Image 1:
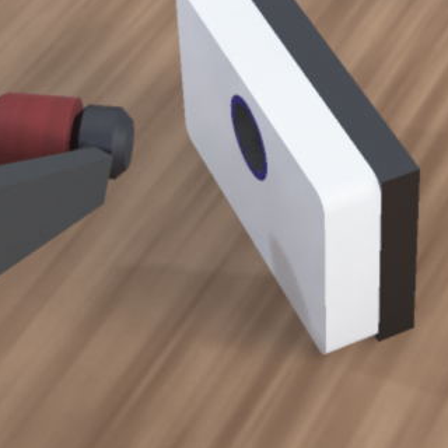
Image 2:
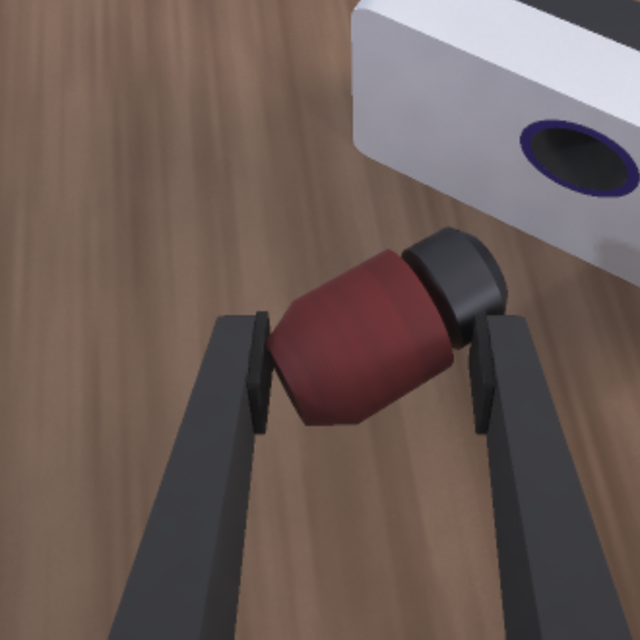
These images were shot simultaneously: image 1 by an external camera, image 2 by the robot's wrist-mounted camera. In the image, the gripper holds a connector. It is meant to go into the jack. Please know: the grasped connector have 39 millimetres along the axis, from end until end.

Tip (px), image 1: [129, 144]
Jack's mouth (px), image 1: [248, 137]
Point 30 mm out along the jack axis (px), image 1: [140, 173]
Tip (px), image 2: [484, 267]
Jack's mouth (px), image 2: [578, 160]
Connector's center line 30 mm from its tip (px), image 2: [333, 356]
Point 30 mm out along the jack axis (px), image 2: [517, 294]
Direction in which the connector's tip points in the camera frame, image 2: [0.85, -0.42, 0.30]
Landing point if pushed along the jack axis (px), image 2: [549, 133]
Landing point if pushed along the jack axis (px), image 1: [237, 108]
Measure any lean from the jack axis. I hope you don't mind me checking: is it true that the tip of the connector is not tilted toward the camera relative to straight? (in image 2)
Yes
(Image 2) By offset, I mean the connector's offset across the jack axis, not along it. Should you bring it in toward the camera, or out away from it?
Out away from it
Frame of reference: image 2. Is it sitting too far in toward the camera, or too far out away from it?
Too far in toward the camera
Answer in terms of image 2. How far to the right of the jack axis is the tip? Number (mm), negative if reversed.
-6.9
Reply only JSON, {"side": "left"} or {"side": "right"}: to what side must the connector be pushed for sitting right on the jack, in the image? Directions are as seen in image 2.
{"side": "right"}
